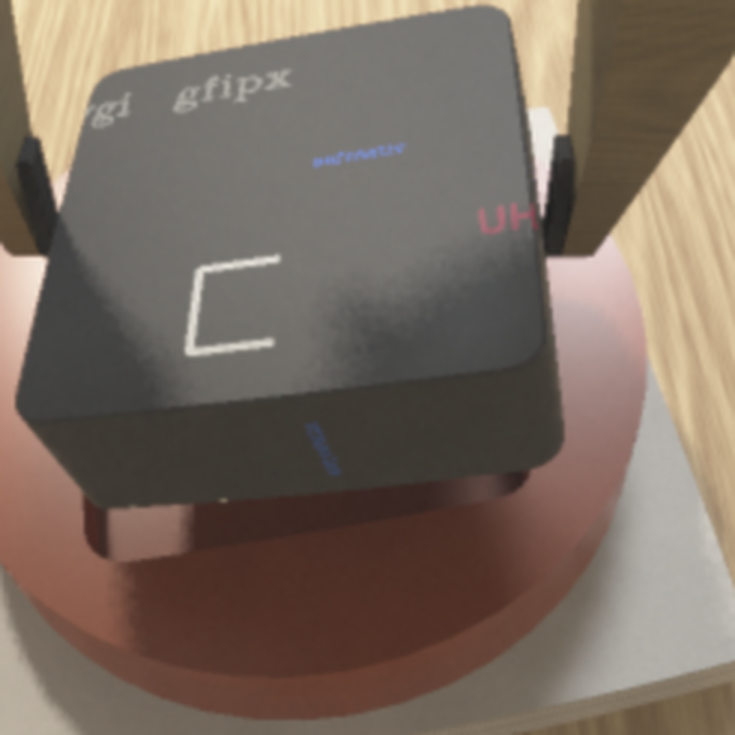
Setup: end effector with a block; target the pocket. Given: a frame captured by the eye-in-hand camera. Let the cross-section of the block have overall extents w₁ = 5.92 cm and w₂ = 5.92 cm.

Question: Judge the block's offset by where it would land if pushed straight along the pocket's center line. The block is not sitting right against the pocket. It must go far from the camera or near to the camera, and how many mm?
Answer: Far from the camera, by 5.5 mm.
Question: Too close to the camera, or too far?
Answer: Too close.
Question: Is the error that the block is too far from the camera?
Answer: No
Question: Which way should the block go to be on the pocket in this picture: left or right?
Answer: left
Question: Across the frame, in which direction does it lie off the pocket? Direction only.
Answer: right
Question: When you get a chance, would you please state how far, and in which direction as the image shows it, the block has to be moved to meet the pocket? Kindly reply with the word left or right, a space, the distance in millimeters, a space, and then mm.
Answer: left 6.4 mm
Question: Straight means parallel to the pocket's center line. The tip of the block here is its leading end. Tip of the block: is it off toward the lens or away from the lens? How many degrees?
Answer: Toward the lens, 2°
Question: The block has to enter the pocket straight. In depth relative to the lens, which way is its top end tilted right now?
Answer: Away from the lens
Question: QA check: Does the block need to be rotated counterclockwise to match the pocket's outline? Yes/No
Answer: Yes
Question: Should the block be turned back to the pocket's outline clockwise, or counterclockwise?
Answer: counterclockwise
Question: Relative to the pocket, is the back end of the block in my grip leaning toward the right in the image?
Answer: No
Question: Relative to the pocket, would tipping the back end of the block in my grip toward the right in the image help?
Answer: Yes
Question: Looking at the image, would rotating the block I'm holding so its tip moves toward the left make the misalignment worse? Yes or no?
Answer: No
